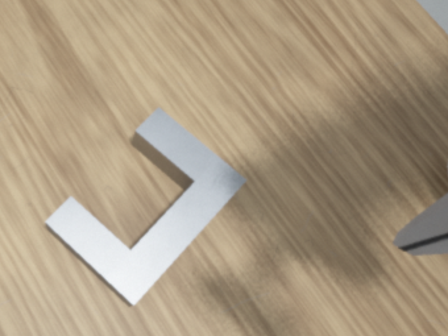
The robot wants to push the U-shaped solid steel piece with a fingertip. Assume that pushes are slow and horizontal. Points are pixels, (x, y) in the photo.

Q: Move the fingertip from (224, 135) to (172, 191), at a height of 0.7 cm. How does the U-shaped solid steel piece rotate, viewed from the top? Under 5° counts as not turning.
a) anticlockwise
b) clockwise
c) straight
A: c
